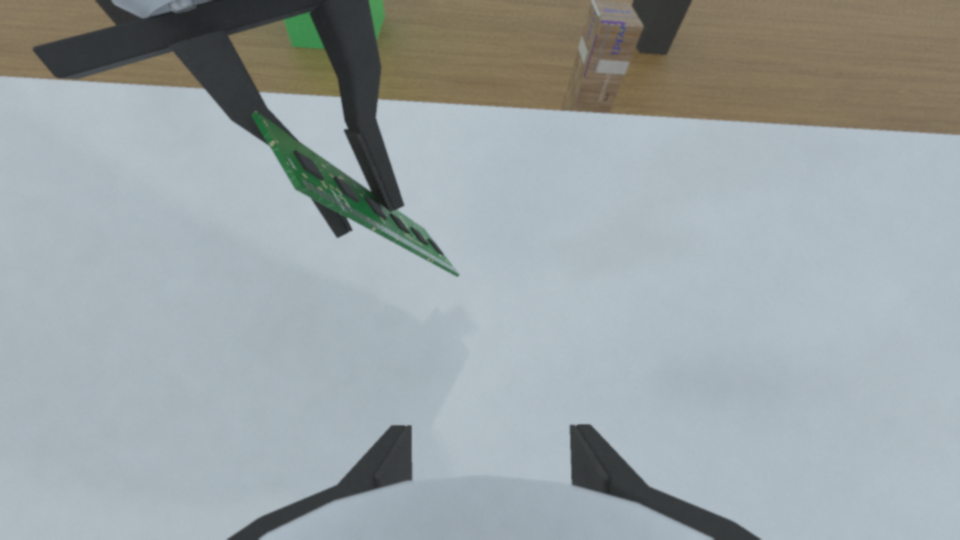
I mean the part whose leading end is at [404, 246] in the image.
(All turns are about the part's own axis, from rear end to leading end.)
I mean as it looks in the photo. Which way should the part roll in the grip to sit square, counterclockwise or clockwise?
Clockwise
